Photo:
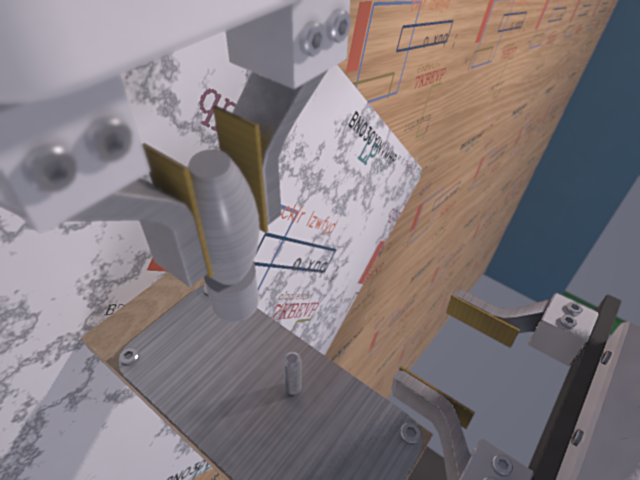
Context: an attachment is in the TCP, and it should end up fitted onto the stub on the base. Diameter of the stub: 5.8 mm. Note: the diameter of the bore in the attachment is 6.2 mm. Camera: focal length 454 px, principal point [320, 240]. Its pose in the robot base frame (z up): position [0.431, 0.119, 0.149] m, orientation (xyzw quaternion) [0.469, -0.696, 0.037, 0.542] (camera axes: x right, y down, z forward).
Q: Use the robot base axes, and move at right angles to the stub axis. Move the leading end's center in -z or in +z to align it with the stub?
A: +z

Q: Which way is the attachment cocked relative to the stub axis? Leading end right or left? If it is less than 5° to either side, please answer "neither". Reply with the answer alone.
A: neither

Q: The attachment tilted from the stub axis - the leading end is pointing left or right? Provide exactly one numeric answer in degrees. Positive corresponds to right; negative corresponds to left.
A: -1

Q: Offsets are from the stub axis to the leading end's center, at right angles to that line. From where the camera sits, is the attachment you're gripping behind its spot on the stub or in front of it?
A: Behind

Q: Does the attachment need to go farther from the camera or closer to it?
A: Closer to the camera, by 6.6 mm.

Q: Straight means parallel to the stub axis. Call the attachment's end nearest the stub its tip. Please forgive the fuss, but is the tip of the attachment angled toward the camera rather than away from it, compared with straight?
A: No

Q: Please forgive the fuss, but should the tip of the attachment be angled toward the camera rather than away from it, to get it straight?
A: Yes

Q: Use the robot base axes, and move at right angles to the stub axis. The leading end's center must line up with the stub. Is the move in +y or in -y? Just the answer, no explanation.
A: -y

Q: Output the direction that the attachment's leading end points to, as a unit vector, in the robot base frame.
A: [-0.99, -0.08, -0.11]

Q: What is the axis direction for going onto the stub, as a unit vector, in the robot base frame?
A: [-1.00, 0.00, 0.00]

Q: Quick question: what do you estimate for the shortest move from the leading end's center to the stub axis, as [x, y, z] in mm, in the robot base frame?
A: [0.0, -6.7, 14.9]

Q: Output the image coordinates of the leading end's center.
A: [235, 301]

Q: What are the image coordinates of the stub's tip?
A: [292, 358]

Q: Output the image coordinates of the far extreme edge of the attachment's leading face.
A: [233, 281]

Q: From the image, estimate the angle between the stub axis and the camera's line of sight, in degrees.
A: 29°

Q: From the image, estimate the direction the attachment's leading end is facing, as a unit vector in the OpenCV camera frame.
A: [-0.06, 0.59, 0.80]

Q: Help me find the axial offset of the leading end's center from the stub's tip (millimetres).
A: 24.4 mm

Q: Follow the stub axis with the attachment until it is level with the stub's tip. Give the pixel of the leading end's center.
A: [243, 346]

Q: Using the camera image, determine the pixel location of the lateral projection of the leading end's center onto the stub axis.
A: [290, 313]

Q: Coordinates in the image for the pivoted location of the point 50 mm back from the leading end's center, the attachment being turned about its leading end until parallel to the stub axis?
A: [209, 155]
